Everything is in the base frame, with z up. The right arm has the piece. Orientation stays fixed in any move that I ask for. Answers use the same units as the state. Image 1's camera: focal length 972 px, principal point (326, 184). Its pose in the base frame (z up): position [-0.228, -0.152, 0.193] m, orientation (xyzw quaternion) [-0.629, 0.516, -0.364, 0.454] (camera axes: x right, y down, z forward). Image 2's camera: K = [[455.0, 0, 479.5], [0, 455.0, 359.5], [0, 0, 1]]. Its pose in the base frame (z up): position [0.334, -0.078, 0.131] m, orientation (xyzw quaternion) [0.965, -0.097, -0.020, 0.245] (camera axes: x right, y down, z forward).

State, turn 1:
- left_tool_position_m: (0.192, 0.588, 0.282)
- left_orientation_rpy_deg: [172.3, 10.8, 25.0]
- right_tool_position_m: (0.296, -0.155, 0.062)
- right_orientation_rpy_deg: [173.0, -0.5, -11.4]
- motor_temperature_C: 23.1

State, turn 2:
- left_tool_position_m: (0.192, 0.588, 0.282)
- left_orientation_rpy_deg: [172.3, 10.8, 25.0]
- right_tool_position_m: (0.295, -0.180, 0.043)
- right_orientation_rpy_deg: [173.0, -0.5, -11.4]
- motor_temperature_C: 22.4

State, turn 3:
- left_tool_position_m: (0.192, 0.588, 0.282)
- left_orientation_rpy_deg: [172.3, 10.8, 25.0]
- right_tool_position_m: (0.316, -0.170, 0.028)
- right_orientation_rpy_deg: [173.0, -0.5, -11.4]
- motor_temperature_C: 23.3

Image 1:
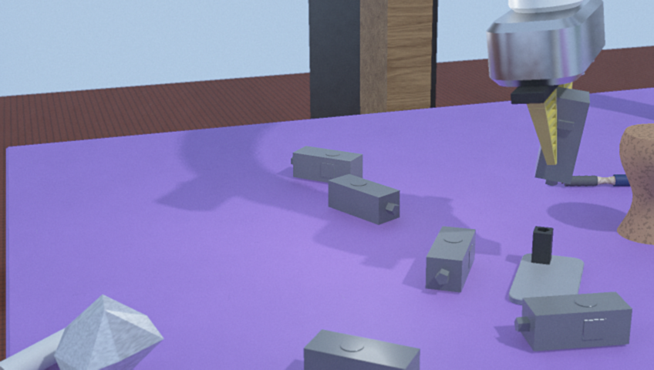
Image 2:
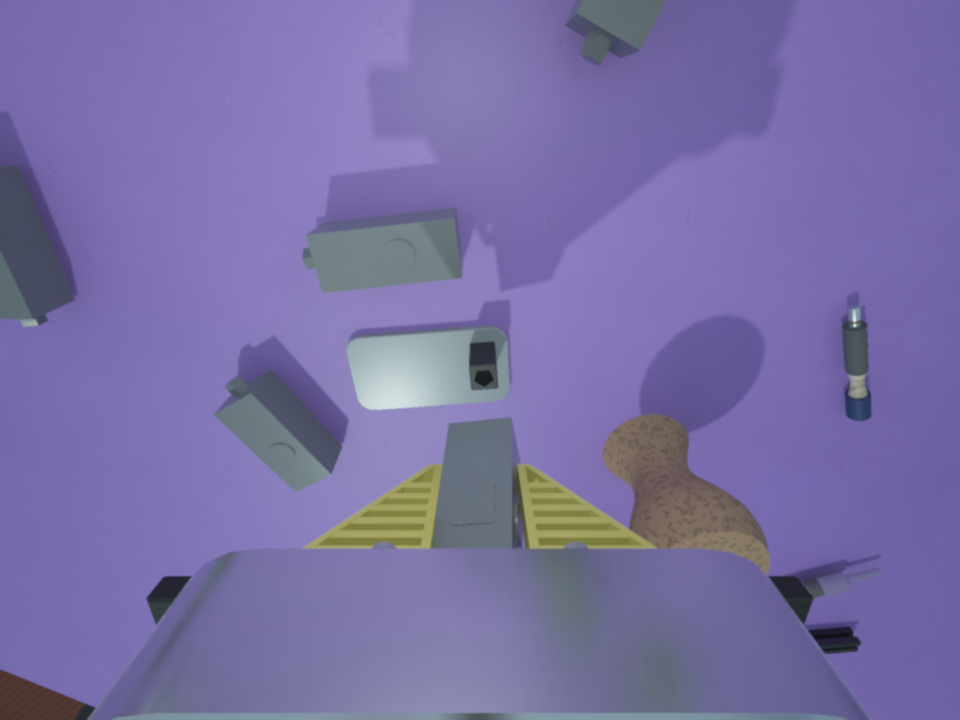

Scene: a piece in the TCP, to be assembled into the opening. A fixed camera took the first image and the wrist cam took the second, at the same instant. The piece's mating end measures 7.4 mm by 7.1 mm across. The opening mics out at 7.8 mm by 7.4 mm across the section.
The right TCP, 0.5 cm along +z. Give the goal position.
(0.316, -0.170, 0.033)
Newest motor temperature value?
23.3 C
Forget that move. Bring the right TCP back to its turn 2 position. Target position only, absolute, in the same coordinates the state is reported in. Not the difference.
(0.295, -0.180, 0.043)
